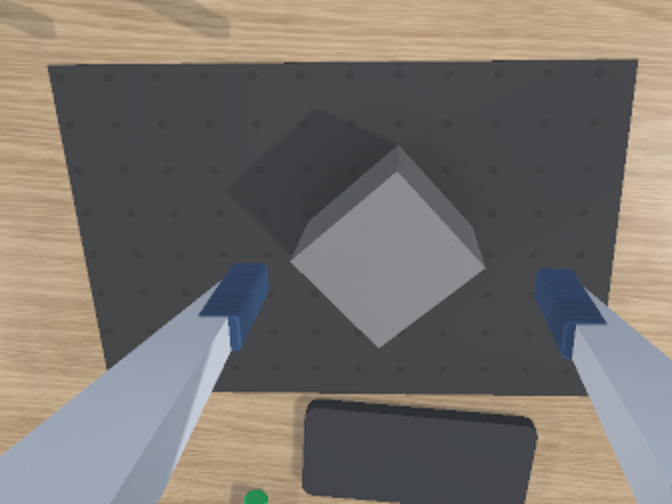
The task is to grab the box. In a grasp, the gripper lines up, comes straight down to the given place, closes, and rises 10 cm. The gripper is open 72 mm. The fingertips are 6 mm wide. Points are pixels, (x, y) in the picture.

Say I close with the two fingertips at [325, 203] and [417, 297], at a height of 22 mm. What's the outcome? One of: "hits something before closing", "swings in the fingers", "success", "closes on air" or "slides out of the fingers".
success
